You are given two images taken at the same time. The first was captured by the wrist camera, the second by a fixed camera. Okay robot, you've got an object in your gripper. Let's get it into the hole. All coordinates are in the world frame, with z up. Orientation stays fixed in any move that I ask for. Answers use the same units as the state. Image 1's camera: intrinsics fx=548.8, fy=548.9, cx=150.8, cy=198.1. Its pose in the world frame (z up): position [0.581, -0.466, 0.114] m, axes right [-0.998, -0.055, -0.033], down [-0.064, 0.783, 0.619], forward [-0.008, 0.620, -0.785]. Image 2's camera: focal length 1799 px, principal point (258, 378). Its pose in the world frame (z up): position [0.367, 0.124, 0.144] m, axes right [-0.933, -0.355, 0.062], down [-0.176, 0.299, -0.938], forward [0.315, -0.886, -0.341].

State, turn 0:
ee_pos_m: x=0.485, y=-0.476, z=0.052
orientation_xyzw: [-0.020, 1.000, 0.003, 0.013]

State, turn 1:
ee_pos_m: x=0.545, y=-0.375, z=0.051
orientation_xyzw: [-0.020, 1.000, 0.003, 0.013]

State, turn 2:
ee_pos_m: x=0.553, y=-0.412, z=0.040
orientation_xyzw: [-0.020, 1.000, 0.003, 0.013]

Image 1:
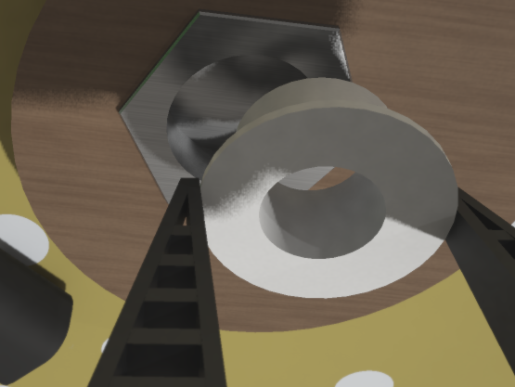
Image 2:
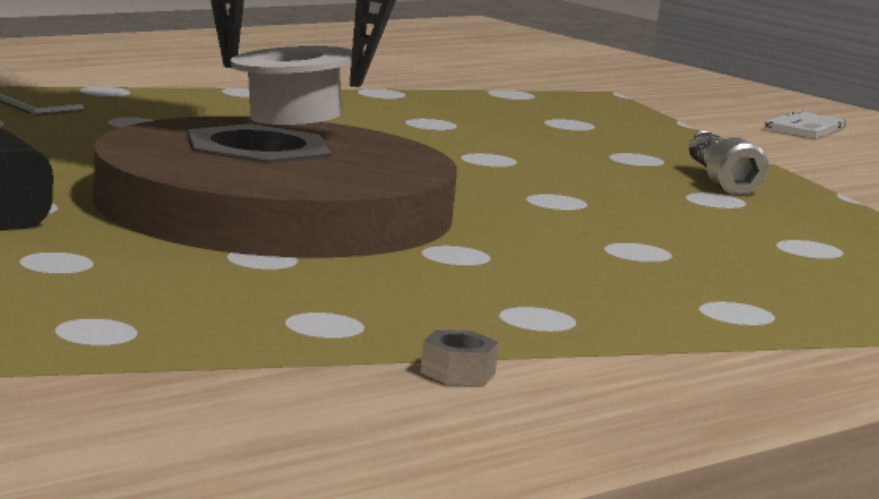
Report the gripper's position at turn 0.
x=0.485, y=-0.476, z=0.052
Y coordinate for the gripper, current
-0.412
